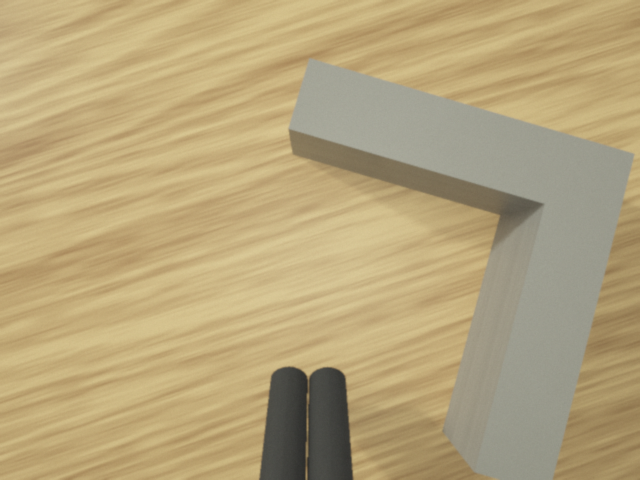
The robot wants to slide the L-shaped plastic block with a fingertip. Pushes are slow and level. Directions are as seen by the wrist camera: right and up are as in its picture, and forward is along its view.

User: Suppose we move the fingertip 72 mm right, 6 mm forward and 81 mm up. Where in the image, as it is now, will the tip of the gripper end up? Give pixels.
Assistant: [544, 105]

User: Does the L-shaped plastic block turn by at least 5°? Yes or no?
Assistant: Yes

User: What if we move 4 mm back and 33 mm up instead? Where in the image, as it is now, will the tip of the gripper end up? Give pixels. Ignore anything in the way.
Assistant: [308, 265]

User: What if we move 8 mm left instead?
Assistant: [280, 378]

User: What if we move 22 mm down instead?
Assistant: [308, 453]

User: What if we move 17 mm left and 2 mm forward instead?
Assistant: [249, 376]

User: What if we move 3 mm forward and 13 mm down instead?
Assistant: [308, 420]
